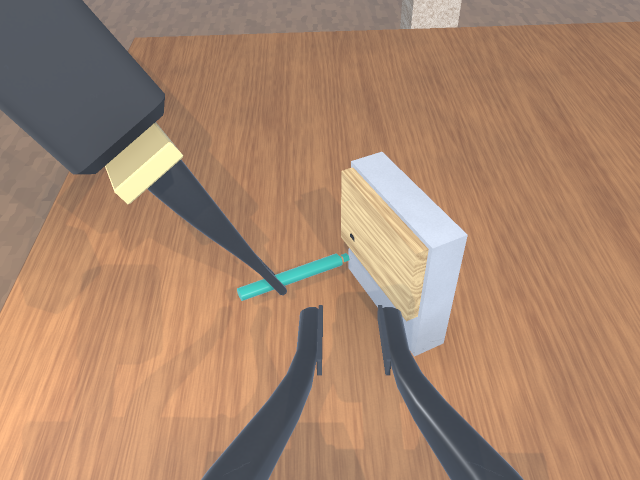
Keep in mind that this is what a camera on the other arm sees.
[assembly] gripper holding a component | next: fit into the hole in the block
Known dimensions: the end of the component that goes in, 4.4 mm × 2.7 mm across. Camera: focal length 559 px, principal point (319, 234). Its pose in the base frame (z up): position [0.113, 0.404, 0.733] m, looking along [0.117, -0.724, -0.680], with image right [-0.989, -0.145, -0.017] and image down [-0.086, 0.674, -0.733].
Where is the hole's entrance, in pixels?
(352, 237)
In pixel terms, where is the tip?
(347, 256)
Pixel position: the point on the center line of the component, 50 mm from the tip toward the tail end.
(253, 289)
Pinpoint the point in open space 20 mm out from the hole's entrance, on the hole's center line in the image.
(316, 250)
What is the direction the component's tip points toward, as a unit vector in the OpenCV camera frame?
[0.90, -0.30, 0.32]
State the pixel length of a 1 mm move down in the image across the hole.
2.0
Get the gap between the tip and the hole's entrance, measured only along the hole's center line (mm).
4.9 mm
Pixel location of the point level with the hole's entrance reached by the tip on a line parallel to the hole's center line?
(356, 253)
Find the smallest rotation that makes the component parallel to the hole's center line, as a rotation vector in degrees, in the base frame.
[0, 1, 0]
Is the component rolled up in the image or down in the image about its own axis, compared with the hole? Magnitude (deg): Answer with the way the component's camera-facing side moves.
Can't tell exactly from this view: probably between 53 deg up and 0 deg. I'd look again from closer, or from another side.
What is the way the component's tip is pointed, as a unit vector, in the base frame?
[-0.82, -0.57, -0.01]
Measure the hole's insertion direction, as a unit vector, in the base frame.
[-0.82, -0.57, 0.00]
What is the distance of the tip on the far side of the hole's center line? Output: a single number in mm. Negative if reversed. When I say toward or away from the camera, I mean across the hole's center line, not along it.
+2.6
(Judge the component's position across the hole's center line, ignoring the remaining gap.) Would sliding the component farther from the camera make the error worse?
Yes
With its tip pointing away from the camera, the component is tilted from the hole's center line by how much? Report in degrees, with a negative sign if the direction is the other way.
0
